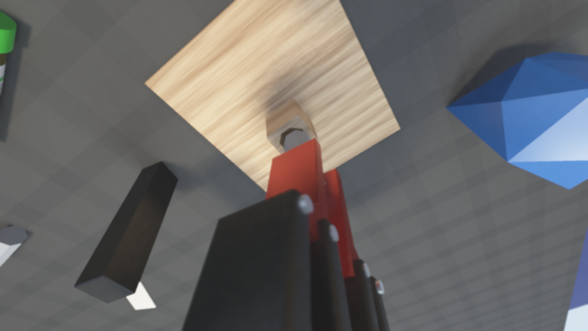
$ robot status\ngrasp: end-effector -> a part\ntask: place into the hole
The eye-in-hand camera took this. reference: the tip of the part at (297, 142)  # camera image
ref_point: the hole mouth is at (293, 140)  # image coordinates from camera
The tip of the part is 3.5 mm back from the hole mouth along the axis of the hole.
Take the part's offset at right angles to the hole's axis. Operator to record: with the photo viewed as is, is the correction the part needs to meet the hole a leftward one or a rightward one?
Leftward

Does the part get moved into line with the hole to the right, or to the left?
left
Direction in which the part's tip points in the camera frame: [-0.10, -0.57, 0.81]
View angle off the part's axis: 30°
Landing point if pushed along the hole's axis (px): (297, 139)
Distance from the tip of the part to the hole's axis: 1.9 mm
